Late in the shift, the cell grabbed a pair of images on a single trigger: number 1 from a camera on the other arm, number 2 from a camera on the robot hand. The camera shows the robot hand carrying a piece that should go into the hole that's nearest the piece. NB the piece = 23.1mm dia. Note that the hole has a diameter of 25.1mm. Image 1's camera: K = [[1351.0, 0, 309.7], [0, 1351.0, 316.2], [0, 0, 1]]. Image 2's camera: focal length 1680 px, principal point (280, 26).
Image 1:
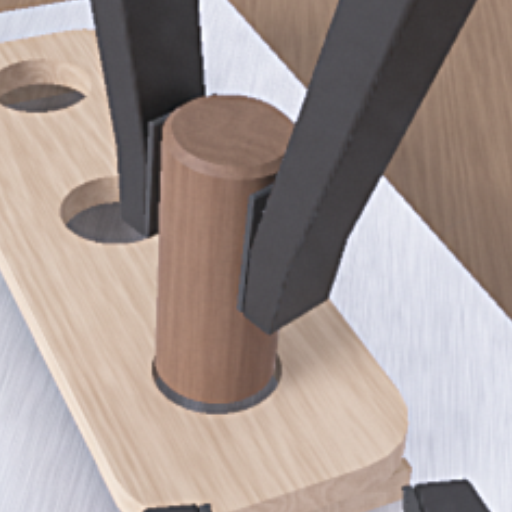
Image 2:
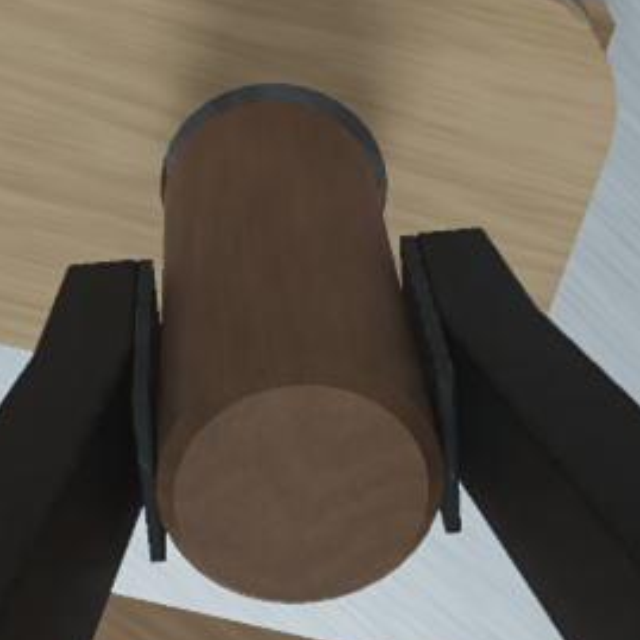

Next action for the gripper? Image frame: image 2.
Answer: Tilt the piece's back end 4 degrees to the left, pivoting on its tip. Then slide it straight in.
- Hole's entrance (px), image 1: (217, 368)
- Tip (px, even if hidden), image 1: (214, 364)
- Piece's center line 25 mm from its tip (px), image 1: (222, 267)
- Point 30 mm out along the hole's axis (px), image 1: (218, 245)
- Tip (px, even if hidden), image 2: (269, 193)
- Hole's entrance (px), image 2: (273, 188)
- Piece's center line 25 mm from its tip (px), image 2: (281, 305)
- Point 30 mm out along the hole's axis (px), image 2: (268, 328)
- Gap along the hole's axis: 1 mm
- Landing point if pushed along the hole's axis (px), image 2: (270, 189)
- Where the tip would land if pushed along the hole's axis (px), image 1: (214, 367)
